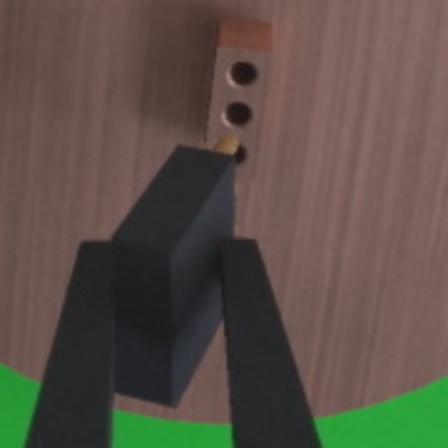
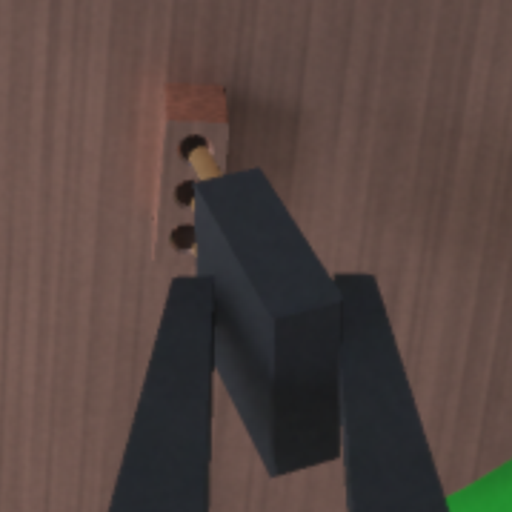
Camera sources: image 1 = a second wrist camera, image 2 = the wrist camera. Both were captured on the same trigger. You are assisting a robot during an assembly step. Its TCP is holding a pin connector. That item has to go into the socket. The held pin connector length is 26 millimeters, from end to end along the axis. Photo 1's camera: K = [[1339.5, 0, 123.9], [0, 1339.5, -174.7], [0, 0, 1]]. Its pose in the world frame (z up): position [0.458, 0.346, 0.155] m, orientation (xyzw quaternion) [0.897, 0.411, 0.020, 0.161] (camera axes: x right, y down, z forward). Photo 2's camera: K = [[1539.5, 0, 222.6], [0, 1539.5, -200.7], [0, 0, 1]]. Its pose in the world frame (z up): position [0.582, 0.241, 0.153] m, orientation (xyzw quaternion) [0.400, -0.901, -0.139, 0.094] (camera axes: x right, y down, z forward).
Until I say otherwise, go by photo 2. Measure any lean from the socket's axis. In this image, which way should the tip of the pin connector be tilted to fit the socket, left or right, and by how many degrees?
Right, 16 degrees
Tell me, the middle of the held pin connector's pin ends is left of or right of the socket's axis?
right
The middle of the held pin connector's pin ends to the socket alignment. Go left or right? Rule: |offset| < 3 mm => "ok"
ok
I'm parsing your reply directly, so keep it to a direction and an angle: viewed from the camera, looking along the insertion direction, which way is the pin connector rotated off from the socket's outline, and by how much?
counterclockwise 7°
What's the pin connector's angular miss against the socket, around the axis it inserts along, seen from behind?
7 degrees counterclockwise
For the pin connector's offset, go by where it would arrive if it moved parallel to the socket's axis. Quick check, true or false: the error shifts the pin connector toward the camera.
True
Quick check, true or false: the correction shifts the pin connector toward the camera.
False
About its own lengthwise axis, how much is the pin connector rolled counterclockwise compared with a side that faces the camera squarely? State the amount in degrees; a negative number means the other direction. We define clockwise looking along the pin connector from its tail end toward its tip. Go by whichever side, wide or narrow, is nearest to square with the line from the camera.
-23
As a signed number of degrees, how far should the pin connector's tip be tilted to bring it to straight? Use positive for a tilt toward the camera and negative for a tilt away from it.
-3°
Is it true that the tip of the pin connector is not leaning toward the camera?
No
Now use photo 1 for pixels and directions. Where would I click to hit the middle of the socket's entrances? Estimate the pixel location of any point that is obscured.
[237, 115]
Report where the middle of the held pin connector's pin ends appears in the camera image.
[229, 185]
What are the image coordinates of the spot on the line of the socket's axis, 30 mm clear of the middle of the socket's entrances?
[232, 285]
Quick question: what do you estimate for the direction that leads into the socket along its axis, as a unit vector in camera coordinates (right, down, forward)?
[0.10, -0.31, 0.95]
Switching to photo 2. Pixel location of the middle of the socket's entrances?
[190, 194]
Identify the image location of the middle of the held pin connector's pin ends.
[201, 202]
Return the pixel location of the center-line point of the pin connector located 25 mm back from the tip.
[303, 384]
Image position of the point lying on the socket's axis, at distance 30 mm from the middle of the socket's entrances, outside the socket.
[205, 408]
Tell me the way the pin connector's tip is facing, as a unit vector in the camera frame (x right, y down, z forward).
[-0.34, -0.34, 0.88]
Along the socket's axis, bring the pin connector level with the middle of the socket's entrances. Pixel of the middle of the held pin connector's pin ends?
[197, 158]
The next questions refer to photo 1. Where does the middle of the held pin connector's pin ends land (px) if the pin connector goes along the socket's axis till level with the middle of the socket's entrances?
[230, 147]
